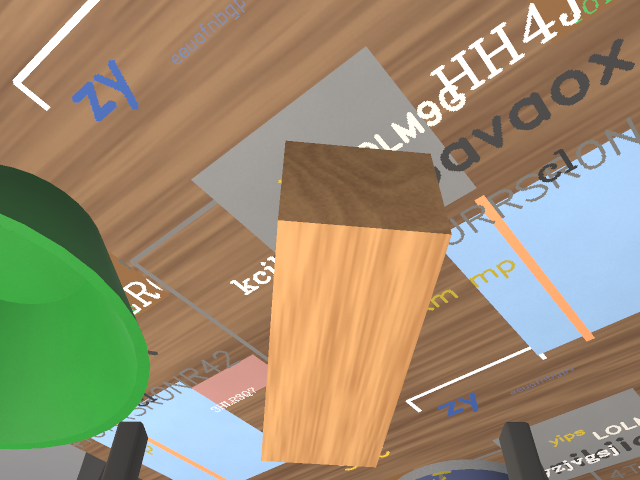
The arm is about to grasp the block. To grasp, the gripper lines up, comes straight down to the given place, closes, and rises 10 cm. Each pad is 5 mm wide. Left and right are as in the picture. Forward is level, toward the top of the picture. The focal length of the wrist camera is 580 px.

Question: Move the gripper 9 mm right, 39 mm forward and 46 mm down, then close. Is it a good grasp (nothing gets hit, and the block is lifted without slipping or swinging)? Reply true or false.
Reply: false

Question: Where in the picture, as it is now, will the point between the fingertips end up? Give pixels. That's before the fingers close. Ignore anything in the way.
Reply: [358, 179]

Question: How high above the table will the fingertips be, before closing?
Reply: 23 mm

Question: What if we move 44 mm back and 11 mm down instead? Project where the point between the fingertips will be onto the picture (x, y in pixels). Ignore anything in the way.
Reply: [322, 479]

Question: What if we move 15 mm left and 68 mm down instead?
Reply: [275, 240]
